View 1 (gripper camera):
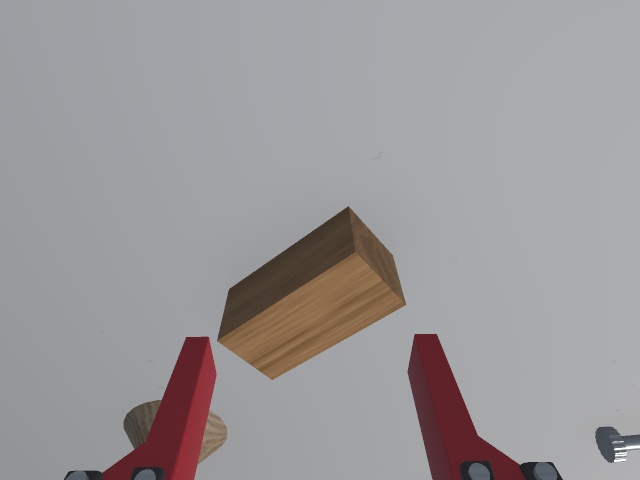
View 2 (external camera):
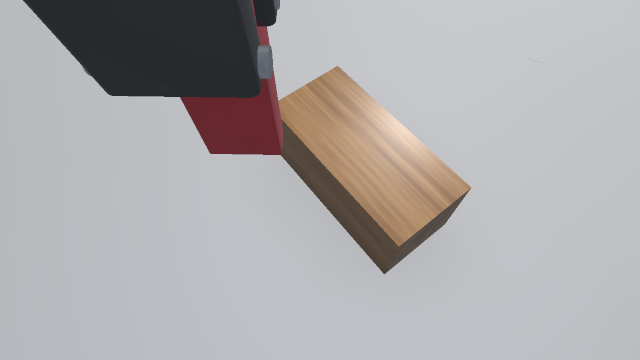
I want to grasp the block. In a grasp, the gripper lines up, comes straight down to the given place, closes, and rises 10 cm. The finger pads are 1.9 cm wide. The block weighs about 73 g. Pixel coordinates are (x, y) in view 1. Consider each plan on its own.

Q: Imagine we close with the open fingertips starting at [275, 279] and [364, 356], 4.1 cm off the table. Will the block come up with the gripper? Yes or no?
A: No

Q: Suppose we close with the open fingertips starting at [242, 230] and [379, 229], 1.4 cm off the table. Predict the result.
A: It slips out as the fingers close.

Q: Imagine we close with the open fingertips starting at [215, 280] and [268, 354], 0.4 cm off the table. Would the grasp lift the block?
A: No.
